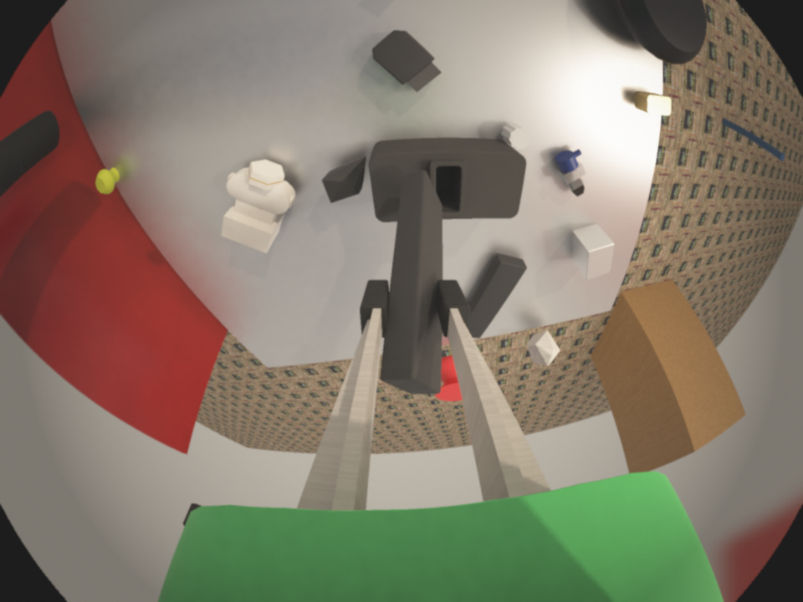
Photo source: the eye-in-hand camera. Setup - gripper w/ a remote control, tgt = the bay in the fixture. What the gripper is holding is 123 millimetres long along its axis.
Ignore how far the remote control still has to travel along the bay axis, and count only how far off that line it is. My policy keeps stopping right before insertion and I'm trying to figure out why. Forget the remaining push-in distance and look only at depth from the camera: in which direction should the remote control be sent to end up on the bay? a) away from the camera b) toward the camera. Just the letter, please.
a
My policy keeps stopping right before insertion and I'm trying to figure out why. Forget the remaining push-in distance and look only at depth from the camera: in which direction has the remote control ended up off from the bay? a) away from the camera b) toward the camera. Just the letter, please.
b
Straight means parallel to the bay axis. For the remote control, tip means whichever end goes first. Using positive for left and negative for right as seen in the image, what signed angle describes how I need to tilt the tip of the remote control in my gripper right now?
10°
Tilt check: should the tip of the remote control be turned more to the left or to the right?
left
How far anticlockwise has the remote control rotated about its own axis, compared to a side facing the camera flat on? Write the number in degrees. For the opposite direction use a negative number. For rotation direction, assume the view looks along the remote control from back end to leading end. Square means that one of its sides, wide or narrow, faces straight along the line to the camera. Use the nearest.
23
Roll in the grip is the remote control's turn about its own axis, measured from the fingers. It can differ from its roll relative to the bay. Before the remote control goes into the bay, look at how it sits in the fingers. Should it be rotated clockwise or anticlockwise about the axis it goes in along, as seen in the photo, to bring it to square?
It should be rotated clockwise.
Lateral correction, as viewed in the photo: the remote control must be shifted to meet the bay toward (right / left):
Right
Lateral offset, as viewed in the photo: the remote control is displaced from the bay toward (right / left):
Left
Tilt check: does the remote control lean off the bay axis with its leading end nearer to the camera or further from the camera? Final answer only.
Nearer
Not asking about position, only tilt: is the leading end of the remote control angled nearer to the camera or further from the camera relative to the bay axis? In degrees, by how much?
Nearer, 13°
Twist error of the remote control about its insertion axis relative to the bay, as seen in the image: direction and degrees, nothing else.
counterclockwise 20°
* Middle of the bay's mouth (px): (448, 190)
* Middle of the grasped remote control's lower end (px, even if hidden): (423, 191)
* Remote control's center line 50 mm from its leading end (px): (420, 250)
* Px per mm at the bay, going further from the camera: 1.3
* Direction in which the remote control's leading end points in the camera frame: [0.08, -0.88, 0.46]
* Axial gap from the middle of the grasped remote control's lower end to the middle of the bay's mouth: 6 mm
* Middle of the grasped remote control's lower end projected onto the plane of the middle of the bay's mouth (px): (422, 188)
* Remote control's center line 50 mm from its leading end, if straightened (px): (430, 231)
